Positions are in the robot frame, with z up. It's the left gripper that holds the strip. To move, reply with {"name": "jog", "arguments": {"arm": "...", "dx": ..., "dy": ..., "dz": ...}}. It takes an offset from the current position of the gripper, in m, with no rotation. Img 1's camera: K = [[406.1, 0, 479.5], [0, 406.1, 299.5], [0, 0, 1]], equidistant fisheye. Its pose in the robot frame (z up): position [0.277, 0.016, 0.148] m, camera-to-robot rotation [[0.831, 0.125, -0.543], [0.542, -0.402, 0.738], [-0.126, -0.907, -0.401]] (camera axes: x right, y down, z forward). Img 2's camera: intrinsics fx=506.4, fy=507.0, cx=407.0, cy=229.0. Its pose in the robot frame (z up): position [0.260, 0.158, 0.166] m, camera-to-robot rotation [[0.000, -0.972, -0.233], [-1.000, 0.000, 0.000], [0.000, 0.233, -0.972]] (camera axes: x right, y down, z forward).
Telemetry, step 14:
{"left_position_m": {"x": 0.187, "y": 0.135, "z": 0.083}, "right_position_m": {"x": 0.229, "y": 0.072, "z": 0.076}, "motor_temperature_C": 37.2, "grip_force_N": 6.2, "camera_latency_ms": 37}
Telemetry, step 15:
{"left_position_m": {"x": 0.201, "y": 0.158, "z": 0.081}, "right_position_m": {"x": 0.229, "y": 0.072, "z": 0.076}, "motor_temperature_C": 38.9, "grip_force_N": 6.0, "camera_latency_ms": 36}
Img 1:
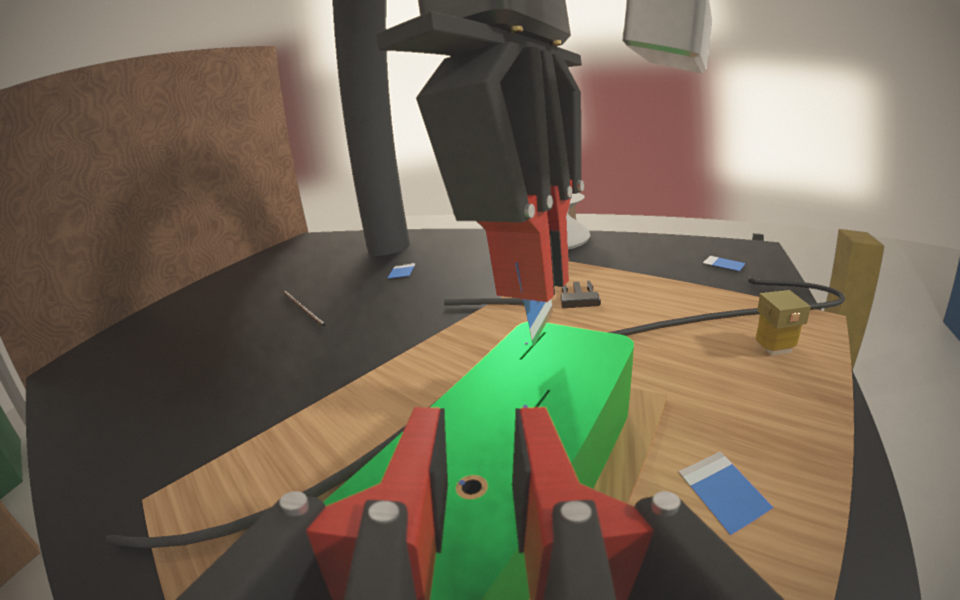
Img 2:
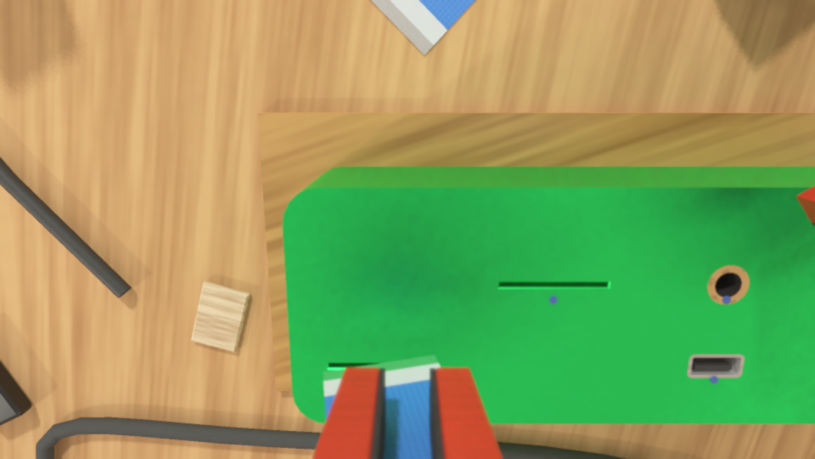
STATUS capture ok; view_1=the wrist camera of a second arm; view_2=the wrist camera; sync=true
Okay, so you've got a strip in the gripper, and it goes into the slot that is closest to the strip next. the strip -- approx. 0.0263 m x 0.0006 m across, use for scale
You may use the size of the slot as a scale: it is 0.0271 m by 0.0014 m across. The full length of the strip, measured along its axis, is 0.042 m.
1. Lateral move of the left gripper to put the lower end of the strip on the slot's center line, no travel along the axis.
{"name": "jog", "arguments": {"arm": "left", "dx": -0.006, "dy": 0.000, "dz": 0.000}}

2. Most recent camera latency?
36 ms

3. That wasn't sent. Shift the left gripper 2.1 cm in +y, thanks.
{"name": "jog", "arguments": {"arm": "left", "dx": 0.000, "dy": 0.021, "dz": 0.000}}
